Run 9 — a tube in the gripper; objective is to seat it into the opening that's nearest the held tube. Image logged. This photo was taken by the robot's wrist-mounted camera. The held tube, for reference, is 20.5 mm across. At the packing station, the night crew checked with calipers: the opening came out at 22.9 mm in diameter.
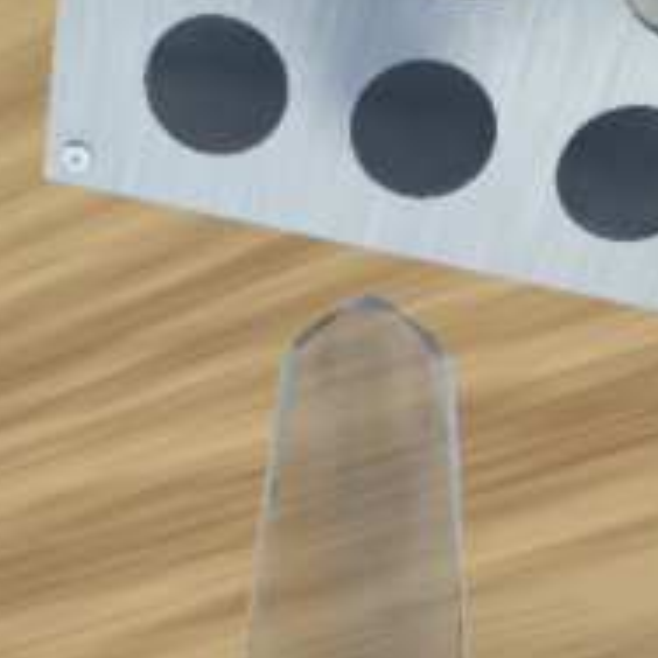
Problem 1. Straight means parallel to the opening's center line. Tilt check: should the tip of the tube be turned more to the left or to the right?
right
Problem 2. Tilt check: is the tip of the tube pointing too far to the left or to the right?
left
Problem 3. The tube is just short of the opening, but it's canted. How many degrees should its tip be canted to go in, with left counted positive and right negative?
-3°
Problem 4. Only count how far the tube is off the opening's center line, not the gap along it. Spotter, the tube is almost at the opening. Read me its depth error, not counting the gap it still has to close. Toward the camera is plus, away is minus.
-1.4 mm
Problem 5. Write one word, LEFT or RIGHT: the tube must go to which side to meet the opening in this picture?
RIGHT
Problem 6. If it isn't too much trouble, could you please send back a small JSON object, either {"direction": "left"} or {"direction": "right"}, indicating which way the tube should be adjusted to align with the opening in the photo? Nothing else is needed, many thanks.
{"direction": "right"}
